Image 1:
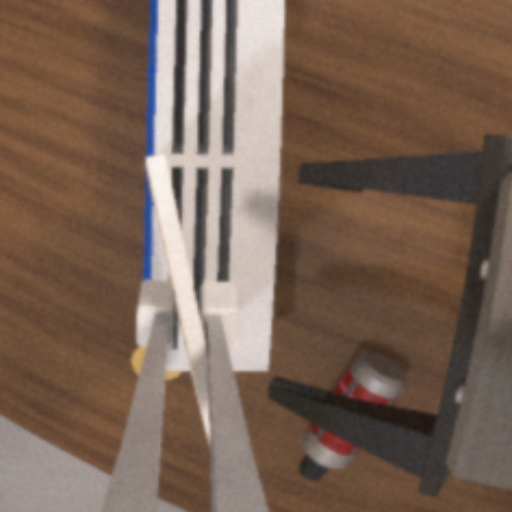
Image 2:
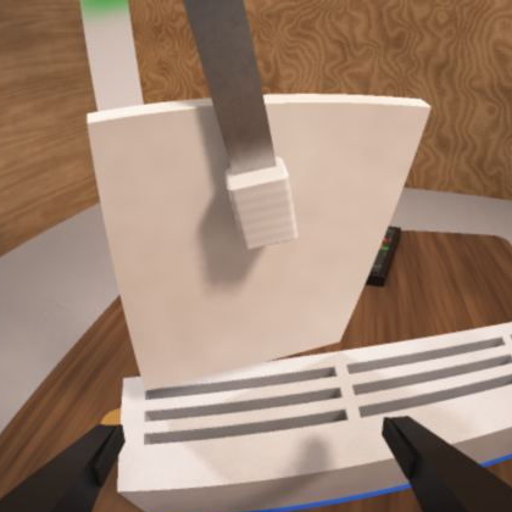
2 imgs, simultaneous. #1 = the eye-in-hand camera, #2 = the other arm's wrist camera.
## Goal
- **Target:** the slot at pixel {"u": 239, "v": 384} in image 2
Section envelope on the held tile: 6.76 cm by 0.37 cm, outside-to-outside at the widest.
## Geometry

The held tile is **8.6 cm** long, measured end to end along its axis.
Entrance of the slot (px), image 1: (174, 262)
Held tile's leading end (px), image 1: (172, 262)
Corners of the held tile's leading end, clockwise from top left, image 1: (145, 165), (156, 162), (198, 356), (187, 358)
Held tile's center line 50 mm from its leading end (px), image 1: (180, 288)
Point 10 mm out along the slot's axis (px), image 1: (175, 270)
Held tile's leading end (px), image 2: (246, 361)
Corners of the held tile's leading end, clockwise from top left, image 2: (142, 381), (334, 333), (339, 341), (145, 391)
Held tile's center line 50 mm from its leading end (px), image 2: (263, 246)
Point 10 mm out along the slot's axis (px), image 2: (237, 369)
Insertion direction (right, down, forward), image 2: [0.08, 0.64, 0.76]
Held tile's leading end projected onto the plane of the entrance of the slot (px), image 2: (249, 380)
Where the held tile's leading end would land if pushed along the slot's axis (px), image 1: (172, 253)
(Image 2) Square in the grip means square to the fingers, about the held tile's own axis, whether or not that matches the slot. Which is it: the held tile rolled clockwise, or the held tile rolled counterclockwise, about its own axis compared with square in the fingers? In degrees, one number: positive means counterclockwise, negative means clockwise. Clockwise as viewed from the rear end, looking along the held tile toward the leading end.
+14
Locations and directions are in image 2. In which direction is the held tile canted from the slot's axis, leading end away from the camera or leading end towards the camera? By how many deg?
Away, 2 degrees
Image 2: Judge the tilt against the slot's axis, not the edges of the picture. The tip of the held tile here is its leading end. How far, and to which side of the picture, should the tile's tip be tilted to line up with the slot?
9° to the right
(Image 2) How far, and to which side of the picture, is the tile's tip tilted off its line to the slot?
9° to the left
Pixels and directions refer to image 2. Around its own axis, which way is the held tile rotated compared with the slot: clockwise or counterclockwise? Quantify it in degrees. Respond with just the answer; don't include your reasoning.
Counterclockwise, 13 degrees
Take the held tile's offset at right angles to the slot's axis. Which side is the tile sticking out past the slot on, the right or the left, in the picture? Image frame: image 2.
right
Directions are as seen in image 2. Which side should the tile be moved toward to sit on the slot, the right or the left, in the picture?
left
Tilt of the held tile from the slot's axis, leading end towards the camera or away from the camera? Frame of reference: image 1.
Away
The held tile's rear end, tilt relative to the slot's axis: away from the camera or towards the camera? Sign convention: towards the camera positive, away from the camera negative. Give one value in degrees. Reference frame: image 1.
+9
